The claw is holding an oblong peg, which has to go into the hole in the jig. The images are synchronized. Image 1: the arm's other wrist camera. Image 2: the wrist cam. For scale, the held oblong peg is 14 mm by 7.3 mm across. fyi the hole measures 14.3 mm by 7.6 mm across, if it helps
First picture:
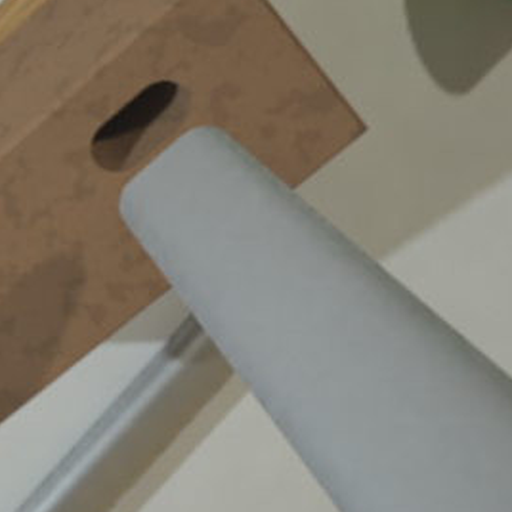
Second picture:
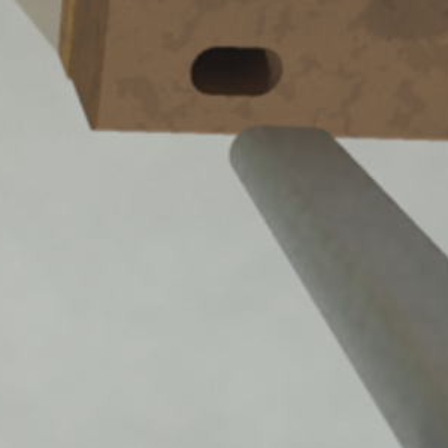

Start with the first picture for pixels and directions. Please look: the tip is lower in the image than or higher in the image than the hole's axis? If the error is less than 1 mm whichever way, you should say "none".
higher

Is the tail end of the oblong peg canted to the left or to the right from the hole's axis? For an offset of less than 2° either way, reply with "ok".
ok

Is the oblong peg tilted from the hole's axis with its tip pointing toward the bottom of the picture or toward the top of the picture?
down

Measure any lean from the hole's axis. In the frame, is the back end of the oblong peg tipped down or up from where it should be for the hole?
up

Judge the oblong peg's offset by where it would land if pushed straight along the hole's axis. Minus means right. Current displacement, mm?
3.1 mm

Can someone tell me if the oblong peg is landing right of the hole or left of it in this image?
It's landing left of it.
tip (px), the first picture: (176, 180)
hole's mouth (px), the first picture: (140, 127)
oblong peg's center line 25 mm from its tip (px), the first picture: (271, 282)
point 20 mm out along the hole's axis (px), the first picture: (189, 189)
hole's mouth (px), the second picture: (236, 71)
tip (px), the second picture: (282, 152)
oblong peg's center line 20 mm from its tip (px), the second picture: (331, 217)
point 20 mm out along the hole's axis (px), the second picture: (277, 111)
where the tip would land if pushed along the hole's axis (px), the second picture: (233, 98)
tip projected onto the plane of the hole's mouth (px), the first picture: (118, 106)
